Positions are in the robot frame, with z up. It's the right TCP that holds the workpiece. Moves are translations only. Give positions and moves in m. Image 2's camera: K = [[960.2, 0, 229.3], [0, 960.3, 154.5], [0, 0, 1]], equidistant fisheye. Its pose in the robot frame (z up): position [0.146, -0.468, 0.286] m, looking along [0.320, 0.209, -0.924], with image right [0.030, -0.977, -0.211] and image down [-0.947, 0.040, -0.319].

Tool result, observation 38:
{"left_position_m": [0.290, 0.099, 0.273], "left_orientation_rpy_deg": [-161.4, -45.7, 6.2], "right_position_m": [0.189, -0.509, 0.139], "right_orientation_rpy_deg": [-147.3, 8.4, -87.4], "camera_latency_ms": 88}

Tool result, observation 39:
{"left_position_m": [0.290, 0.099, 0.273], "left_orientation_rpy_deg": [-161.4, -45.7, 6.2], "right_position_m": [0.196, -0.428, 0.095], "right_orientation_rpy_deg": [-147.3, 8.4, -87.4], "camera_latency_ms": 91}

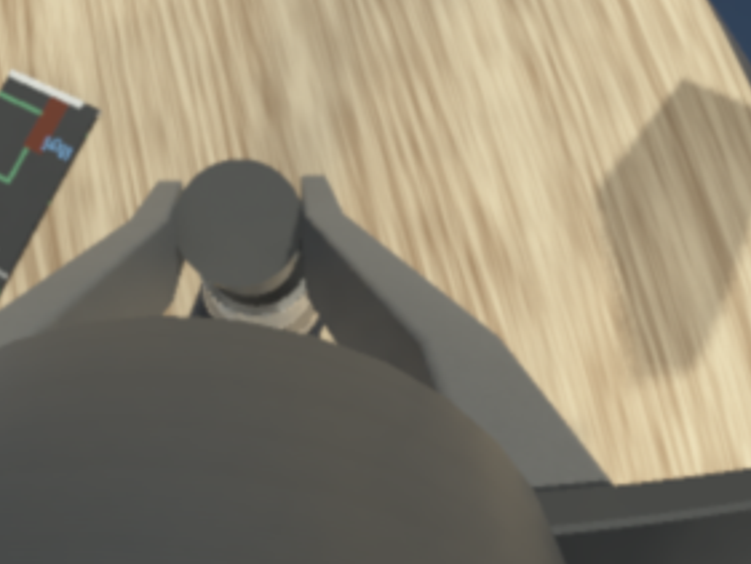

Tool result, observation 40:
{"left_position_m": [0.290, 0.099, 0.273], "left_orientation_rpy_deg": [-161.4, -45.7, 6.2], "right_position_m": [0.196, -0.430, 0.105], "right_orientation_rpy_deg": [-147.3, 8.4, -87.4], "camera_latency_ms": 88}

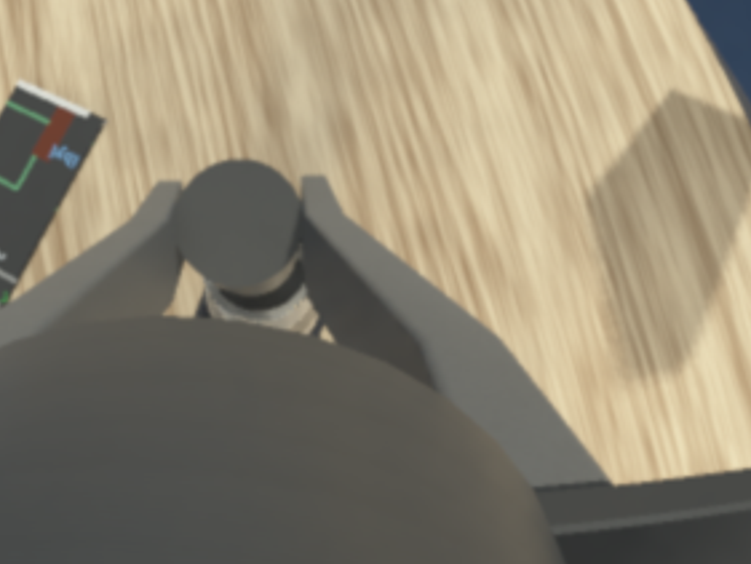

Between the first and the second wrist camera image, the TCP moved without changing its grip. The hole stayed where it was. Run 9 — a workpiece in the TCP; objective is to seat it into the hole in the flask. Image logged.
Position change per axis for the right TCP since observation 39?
[0.000, -0.002, 0.010]

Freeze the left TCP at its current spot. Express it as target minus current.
[0.000, 0.000, 0.000]
